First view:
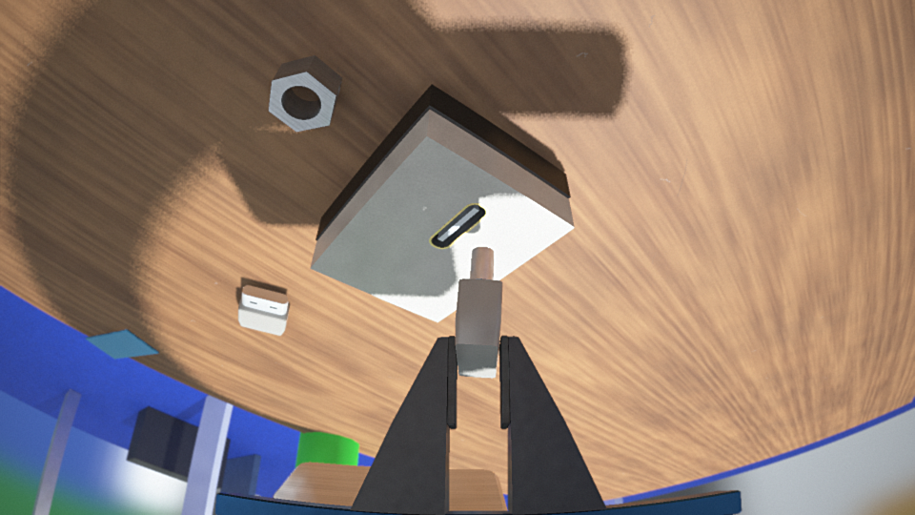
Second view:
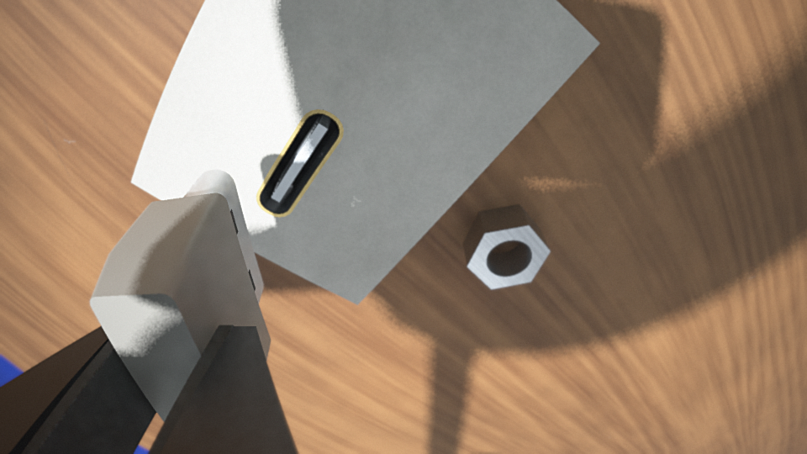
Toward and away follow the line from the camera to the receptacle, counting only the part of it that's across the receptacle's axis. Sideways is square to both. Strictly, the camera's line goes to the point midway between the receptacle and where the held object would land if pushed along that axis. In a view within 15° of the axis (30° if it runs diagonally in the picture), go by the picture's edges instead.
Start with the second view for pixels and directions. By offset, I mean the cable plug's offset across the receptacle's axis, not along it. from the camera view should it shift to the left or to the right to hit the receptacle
to the right
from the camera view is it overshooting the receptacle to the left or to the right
to the left
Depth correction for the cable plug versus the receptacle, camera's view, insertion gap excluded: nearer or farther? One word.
nearer
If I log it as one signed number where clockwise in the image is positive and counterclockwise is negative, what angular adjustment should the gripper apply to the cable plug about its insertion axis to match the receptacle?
40°
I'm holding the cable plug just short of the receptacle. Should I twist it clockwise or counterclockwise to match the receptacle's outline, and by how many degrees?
Clockwise, 40 degrees.
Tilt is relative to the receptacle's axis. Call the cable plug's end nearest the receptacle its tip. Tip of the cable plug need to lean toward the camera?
Yes
